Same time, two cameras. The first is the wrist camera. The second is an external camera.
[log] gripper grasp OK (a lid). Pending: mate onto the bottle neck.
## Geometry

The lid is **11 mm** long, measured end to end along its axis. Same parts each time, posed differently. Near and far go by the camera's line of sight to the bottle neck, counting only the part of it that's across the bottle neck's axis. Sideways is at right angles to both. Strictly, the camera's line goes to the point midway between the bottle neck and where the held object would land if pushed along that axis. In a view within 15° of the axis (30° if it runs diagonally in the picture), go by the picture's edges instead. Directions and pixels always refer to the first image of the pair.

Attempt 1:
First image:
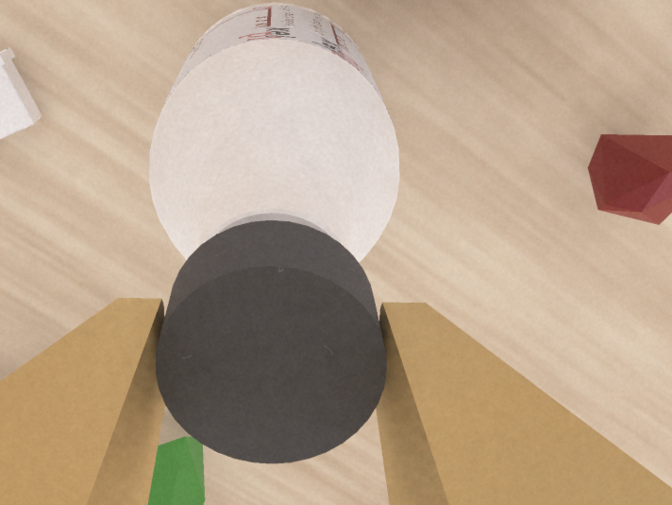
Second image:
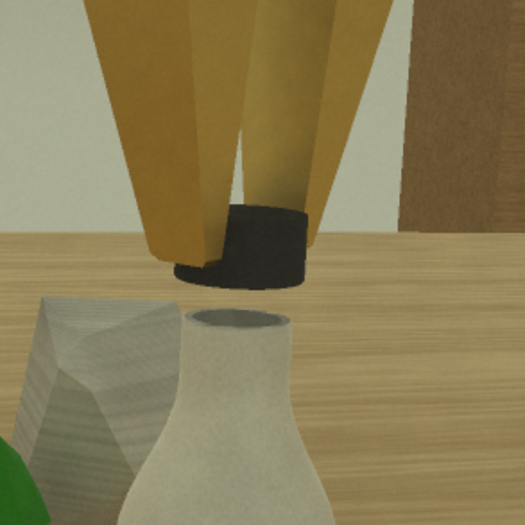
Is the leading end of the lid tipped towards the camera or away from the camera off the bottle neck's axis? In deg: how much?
0°
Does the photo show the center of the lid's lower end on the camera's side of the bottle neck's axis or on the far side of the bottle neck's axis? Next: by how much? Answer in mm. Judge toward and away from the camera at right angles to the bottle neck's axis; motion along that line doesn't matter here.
0 mm

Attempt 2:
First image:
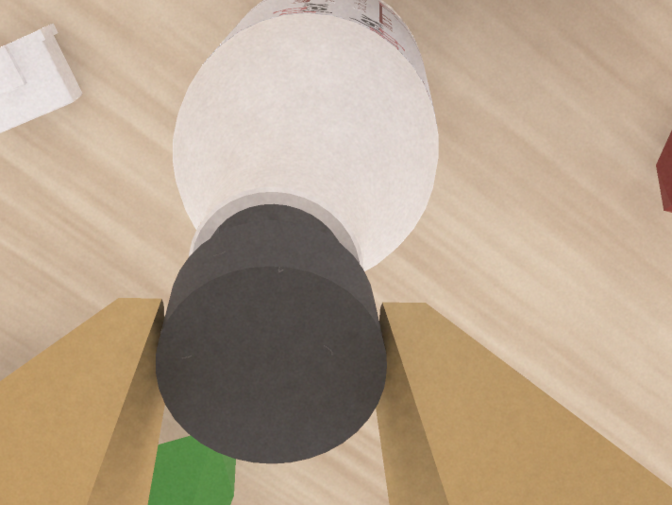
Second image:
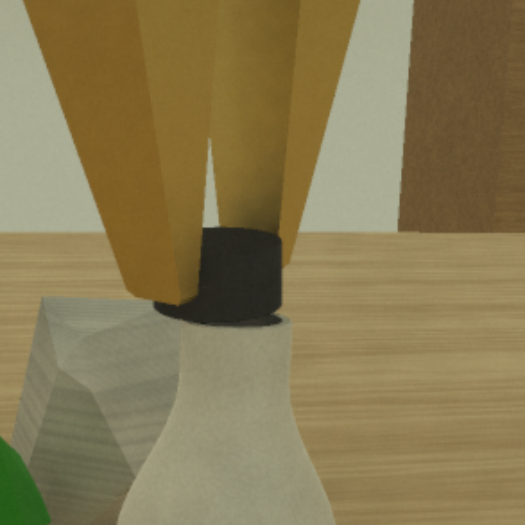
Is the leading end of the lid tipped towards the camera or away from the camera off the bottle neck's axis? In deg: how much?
Away, 1°
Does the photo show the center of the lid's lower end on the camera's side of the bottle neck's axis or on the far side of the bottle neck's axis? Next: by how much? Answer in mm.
Far side, 4 mm

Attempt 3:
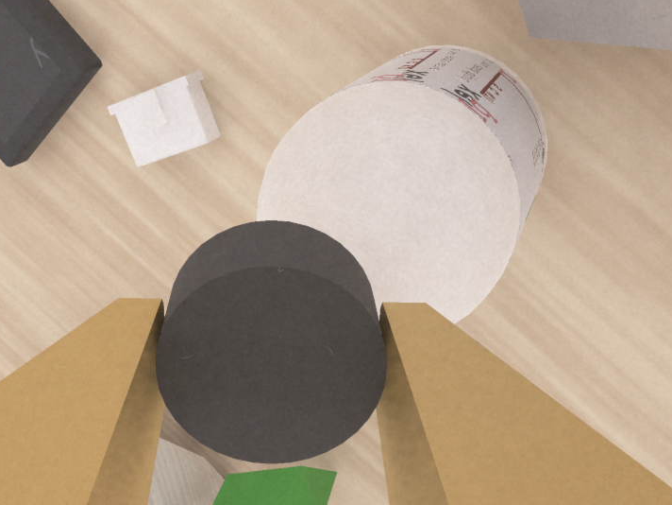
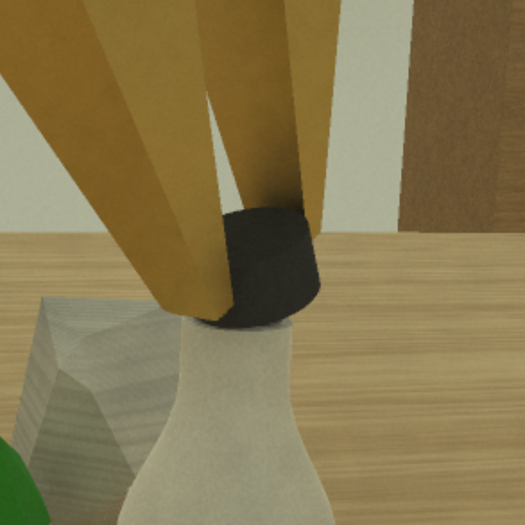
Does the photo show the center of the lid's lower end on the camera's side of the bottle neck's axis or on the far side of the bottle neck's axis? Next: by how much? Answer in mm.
Camera's side, 3 mm

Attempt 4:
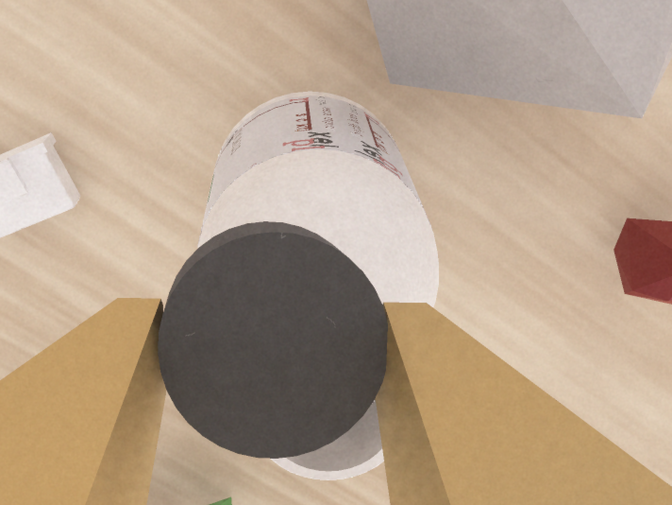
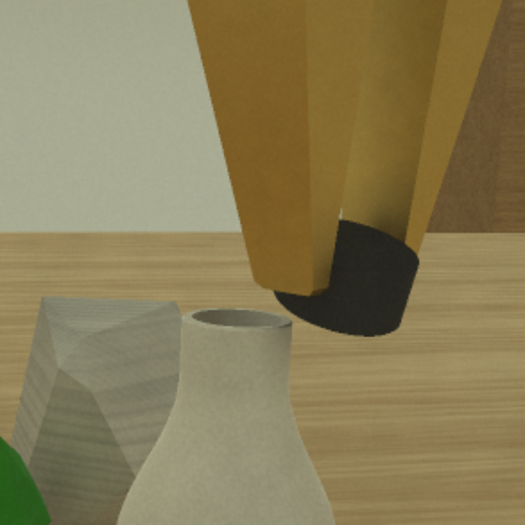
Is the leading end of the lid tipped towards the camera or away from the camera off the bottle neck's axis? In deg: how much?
Away, 17°
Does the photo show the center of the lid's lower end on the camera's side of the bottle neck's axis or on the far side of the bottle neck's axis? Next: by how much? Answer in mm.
Camera's side, 16 mm
